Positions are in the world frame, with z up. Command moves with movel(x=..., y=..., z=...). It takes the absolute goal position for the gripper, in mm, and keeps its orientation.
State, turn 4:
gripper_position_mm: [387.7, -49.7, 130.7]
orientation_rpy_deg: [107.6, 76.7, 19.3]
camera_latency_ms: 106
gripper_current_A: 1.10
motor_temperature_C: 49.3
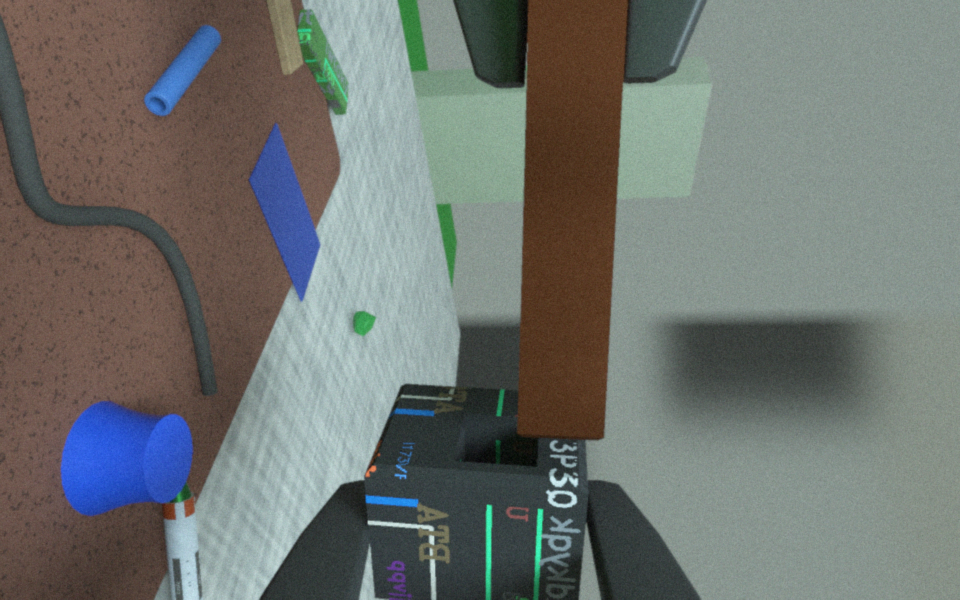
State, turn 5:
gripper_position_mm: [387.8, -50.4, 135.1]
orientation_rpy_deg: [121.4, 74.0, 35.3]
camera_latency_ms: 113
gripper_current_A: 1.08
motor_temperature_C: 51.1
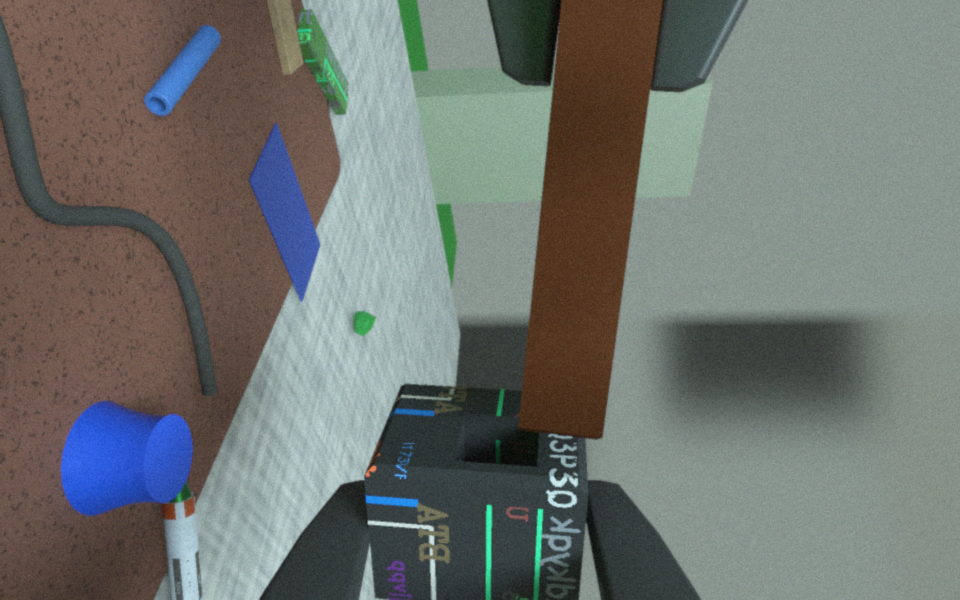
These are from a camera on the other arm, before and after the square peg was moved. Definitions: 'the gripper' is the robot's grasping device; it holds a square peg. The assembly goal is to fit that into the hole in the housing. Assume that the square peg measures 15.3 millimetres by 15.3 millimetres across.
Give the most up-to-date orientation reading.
[121.4, 74.0, 35.3]
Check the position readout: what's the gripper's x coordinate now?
387.8 mm
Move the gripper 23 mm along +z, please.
movel(x=387.8, y=-50.4, z=158.1)
